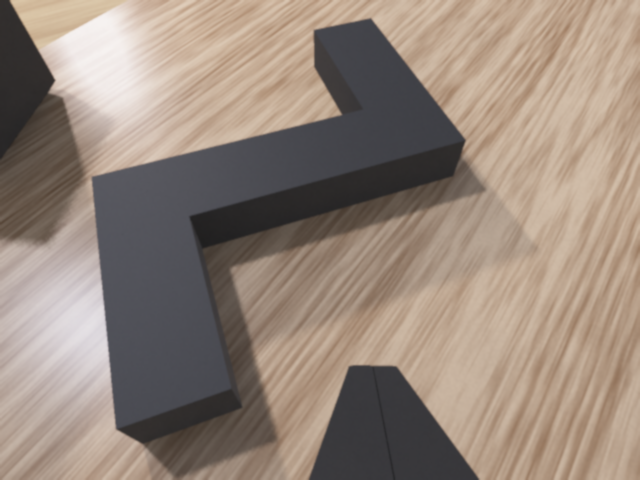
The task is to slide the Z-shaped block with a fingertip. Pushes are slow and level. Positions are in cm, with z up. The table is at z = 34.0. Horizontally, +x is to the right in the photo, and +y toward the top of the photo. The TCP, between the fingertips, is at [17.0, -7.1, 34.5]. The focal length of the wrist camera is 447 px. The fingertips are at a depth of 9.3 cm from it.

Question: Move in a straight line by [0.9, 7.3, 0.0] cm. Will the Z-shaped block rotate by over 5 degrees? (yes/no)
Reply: yes

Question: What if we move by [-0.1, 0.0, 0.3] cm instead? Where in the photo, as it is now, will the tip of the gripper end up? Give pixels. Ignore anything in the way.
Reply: [366, 373]

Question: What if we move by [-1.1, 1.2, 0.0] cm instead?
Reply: [316, 323]
